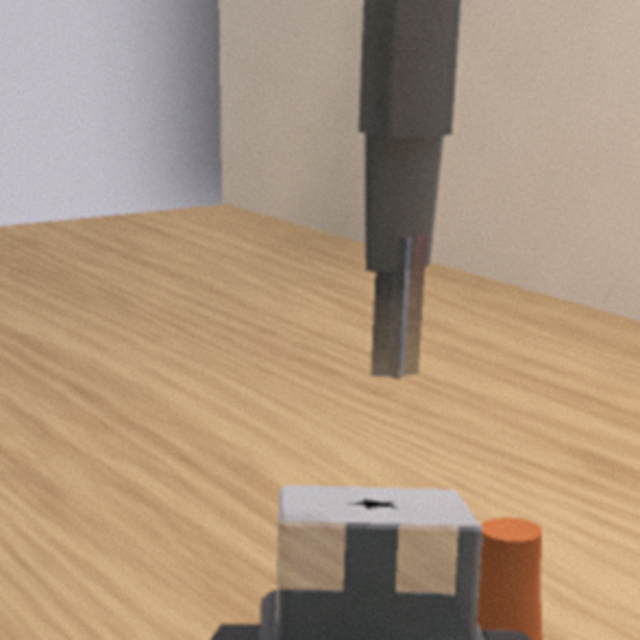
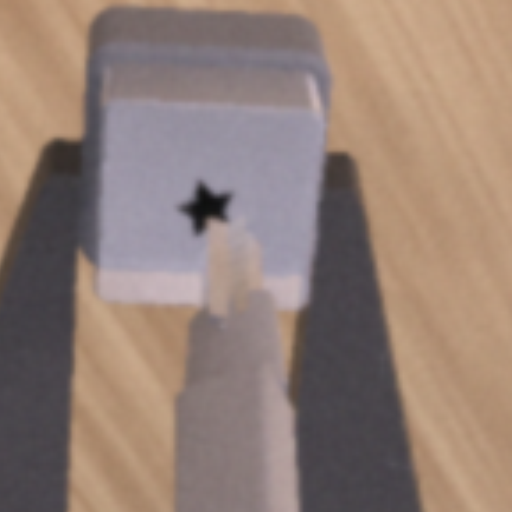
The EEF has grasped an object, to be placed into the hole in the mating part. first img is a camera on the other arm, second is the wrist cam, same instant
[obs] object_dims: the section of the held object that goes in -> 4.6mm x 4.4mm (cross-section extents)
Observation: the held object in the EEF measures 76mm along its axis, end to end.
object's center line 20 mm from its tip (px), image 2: [233, 392]
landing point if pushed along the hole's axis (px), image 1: [386, 499]
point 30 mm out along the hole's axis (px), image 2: [219, 359]
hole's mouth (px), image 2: [206, 209]
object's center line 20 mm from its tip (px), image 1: [404, 150]
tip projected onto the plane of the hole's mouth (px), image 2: [224, 184]
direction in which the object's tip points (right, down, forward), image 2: [0.02, -0.63, 0.78]
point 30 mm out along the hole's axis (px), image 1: [389, 170]
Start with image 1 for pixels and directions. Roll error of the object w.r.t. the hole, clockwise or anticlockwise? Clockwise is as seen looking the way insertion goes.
anticlockwise
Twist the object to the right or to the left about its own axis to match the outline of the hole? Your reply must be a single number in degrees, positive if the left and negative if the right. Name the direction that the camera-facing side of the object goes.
29
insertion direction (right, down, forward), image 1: [-0.03, 0.98, 0.22]
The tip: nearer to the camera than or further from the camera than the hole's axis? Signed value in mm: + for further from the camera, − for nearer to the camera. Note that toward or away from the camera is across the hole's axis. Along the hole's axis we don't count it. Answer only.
2.3
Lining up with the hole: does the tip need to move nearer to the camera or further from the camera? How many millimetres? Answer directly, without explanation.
2.3 mm nearer
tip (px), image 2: [229, 237]
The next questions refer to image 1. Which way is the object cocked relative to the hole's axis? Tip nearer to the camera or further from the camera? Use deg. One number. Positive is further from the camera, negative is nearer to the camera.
11
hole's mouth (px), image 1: [375, 504]
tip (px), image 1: [392, 373]
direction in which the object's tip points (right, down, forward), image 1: [-0.02, 0.92, 0.40]
